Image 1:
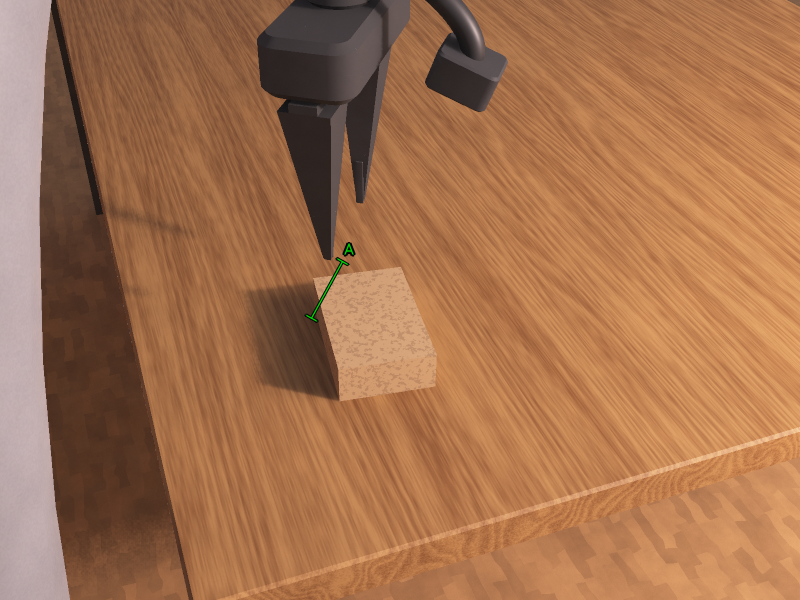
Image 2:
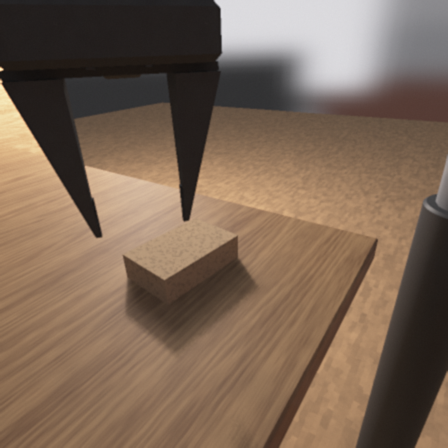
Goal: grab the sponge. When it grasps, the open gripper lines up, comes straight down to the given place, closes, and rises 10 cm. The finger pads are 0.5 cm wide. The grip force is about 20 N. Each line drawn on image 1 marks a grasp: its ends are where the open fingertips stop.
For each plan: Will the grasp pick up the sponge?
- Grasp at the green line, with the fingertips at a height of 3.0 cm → No.
